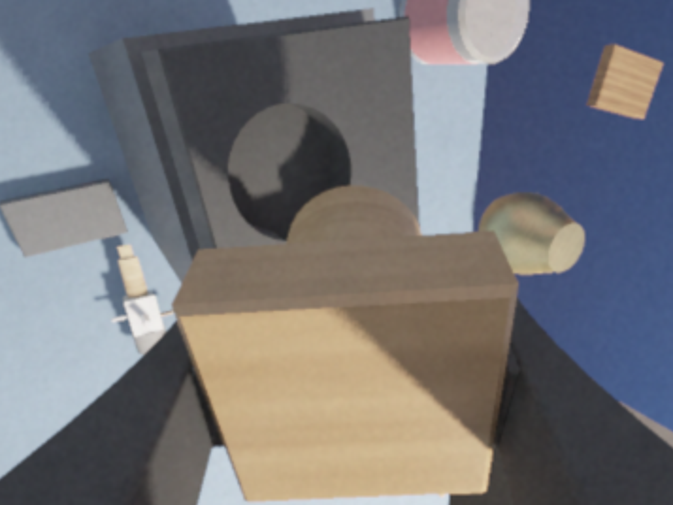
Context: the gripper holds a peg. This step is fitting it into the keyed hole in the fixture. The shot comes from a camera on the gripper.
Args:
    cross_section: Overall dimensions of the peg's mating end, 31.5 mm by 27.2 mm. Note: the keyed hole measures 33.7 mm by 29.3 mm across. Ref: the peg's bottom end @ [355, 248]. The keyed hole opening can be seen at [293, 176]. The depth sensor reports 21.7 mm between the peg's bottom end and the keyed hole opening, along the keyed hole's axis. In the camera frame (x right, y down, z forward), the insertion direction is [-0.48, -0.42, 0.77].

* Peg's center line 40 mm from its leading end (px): [354, 387]
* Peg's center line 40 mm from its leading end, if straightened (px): [491, 325]
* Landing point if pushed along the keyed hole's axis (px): [311, 223]

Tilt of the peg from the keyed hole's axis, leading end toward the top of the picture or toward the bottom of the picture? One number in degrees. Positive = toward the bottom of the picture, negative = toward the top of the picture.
-24

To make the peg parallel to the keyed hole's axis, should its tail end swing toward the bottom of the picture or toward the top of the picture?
Up

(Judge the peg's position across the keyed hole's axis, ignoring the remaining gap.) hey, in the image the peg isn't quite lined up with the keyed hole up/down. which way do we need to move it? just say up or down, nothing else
up

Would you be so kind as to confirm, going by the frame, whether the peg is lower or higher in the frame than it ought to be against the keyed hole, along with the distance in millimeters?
Lower, 7.7 mm

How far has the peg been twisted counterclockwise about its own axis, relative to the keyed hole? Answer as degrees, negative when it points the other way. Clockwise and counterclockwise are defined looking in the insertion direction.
-1

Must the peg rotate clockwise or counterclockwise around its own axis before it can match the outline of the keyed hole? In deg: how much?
Counterclockwise, 1 degree

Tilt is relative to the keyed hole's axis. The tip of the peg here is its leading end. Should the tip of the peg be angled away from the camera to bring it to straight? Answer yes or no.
no

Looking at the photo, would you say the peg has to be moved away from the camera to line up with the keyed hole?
No

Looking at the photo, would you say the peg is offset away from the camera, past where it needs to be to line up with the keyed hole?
Yes
